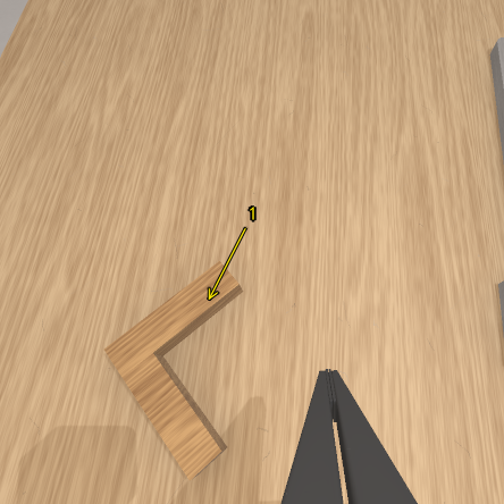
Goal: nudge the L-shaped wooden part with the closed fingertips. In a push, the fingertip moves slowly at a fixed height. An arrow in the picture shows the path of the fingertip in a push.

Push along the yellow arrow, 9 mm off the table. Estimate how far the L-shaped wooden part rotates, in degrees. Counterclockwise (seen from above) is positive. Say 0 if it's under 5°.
0
